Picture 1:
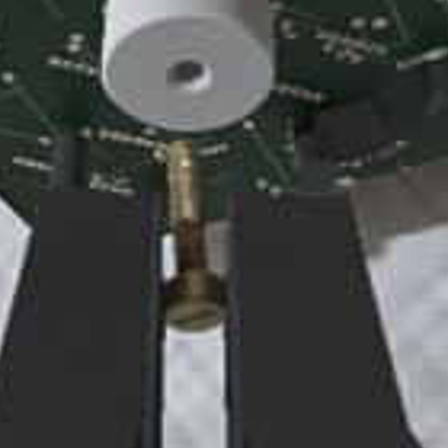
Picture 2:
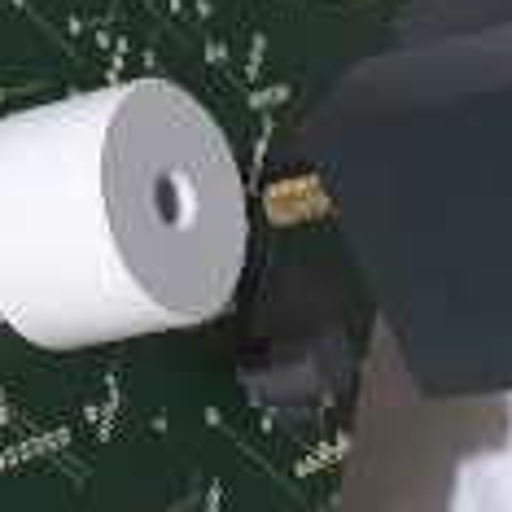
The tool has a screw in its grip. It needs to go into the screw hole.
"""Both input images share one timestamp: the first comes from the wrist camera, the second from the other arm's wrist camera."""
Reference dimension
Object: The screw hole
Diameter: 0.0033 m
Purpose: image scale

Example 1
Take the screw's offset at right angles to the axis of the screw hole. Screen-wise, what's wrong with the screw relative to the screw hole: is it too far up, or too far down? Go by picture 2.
It's too far down on the screen.
